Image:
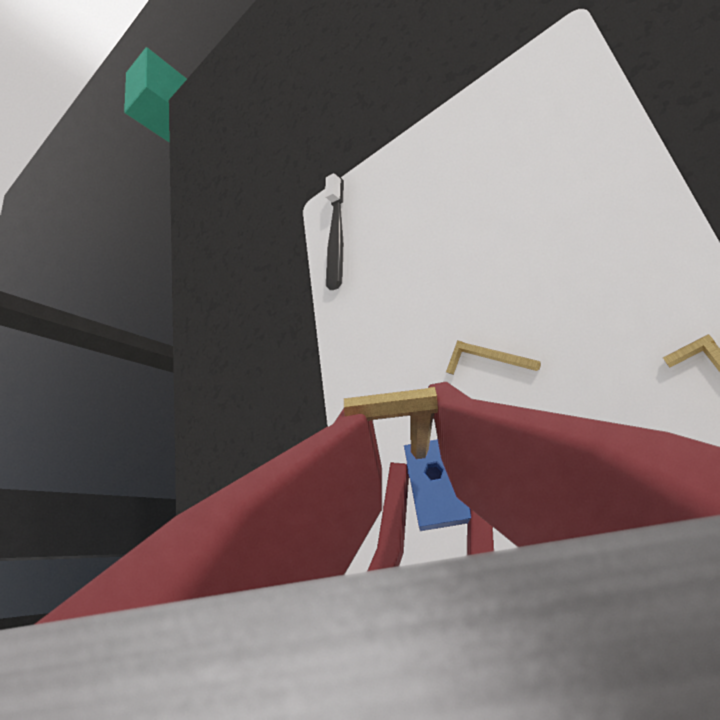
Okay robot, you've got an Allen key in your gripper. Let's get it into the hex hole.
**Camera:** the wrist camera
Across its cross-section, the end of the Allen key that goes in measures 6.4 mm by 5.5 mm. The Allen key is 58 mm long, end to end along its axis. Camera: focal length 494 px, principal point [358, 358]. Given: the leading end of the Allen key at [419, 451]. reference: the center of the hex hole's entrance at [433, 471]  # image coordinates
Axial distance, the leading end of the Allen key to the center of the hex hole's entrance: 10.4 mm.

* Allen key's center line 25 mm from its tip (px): [420, 432]
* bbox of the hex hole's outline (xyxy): [424, 462, 443, 480]
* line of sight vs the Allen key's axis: 13°
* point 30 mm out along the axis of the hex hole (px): [434, 451]
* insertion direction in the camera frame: [0.14, 0.41, 0.90]
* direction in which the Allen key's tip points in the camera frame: [0.10, 0.39, 0.91]
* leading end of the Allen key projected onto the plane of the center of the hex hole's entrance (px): [420, 457]
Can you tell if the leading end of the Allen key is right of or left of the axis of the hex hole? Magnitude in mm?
5 mm left
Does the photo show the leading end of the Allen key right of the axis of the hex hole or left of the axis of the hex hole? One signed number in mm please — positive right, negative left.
-5
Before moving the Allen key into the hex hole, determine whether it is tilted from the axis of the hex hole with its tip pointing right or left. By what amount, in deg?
2° left
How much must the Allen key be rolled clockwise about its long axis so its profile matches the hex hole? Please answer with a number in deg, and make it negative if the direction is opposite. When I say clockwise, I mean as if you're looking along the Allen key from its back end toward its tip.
-3
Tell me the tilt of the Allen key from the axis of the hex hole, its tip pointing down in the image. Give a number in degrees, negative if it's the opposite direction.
-1
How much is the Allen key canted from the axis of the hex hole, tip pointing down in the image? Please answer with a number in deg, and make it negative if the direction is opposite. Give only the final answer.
-1
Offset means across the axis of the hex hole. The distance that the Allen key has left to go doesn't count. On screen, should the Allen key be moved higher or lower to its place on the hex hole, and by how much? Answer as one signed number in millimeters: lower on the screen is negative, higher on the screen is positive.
-5 mm
